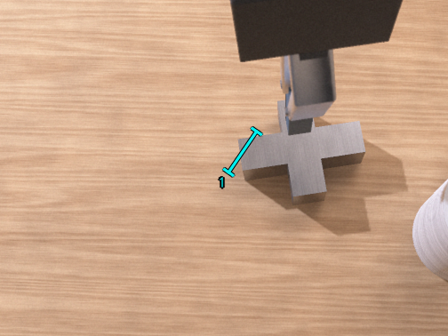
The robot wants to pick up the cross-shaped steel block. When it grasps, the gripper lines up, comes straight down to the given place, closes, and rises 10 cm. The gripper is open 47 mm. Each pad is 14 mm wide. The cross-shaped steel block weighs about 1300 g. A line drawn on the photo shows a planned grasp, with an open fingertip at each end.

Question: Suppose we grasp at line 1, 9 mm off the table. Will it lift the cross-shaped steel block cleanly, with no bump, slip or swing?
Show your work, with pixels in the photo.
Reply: Open fingertips: (228, 172) and (256, 131)
Way in: clear.
The fingers overlap it by 23 mm from their tips.
They meet a corner or a slope.
That's too steep for friction to hold.
Answer: No.
